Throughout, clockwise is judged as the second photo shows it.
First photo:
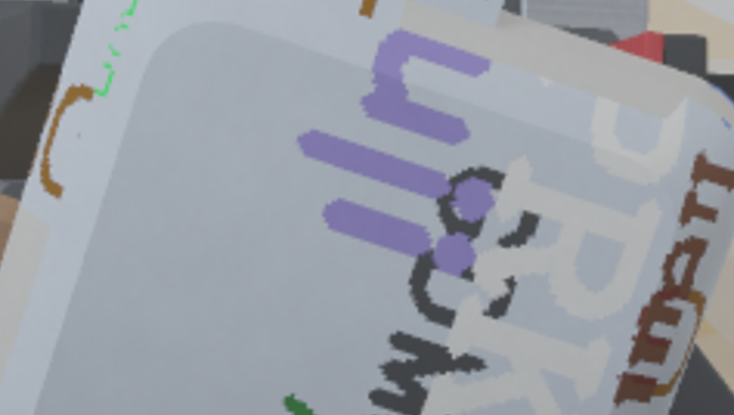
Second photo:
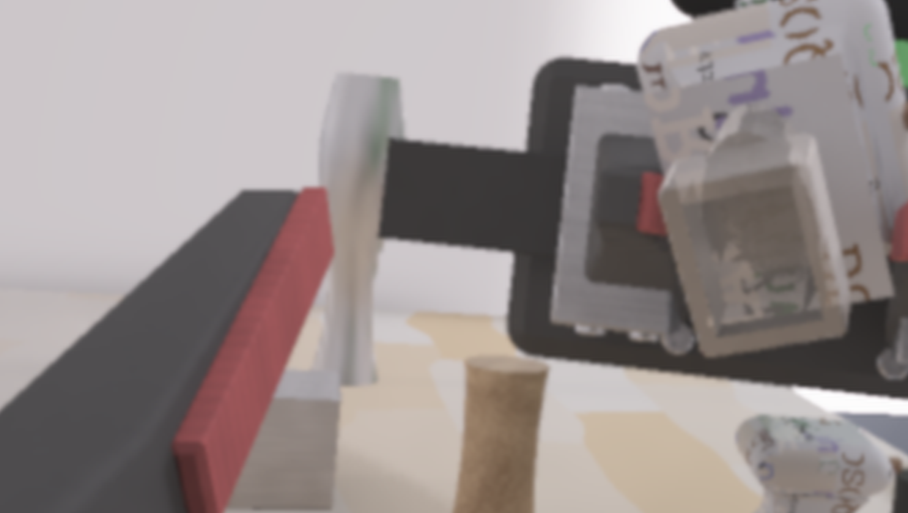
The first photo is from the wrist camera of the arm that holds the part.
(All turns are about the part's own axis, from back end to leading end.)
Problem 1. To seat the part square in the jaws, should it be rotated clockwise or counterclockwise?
clockwise
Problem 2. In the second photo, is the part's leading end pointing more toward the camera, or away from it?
toward
